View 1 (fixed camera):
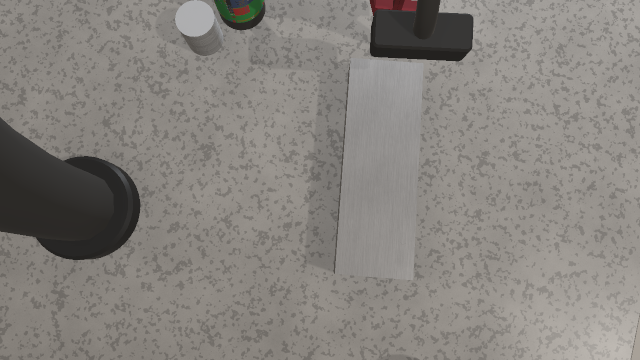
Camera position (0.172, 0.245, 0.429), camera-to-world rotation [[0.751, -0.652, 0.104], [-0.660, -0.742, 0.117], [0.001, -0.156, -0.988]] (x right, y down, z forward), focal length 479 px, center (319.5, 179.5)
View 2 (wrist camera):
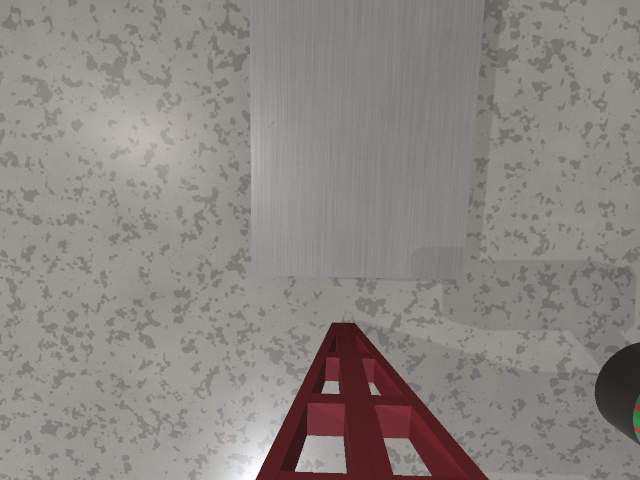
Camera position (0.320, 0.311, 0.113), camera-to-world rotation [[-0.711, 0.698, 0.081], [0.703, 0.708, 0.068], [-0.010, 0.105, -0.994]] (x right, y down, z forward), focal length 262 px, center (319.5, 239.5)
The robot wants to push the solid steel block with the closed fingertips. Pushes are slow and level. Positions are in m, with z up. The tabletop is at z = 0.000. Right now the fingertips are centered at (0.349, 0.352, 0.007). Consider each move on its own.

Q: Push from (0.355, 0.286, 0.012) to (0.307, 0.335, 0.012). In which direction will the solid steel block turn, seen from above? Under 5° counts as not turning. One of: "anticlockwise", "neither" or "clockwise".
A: anticlockwise

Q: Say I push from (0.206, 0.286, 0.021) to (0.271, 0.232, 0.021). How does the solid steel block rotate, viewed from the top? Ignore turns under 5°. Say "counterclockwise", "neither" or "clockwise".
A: counterclockwise

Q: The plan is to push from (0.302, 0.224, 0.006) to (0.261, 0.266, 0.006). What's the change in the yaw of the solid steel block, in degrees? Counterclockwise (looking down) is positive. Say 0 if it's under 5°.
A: 0
